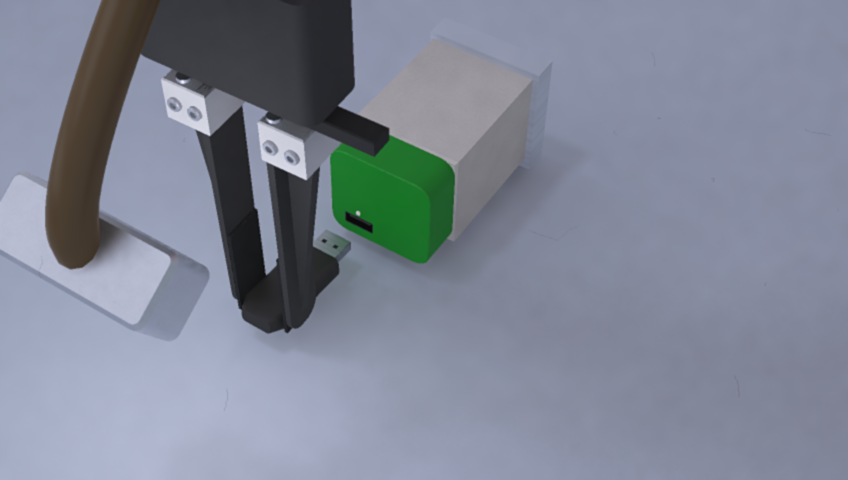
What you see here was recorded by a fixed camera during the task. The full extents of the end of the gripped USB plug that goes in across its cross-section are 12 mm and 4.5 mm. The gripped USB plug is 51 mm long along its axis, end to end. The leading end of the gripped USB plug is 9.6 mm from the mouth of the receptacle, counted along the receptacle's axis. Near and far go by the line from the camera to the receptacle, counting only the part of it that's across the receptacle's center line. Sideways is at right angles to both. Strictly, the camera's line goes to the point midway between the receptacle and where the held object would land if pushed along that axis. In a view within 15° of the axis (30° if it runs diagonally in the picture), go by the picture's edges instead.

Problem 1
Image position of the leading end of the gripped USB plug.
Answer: (338, 239)

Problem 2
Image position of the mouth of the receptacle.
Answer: (358, 222)

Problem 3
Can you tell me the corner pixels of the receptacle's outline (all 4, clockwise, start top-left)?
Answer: (345, 211), (371, 224), (372, 232), (346, 220)

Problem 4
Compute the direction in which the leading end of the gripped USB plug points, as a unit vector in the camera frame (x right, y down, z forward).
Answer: [0.55, -0.59, 0.59]

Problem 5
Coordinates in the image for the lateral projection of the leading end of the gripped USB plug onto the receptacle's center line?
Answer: (344, 237)

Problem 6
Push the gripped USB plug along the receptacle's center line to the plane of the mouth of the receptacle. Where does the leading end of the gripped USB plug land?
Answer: (352, 224)

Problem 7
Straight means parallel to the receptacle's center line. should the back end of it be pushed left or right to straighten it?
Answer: right

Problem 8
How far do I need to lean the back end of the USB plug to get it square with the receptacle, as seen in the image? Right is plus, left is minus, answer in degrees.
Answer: 2°

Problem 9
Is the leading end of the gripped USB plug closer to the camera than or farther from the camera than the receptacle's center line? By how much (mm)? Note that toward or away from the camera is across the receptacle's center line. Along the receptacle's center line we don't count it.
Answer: 4.0 mm farther

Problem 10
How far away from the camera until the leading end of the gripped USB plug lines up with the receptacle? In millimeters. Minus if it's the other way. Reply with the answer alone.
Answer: -4.0
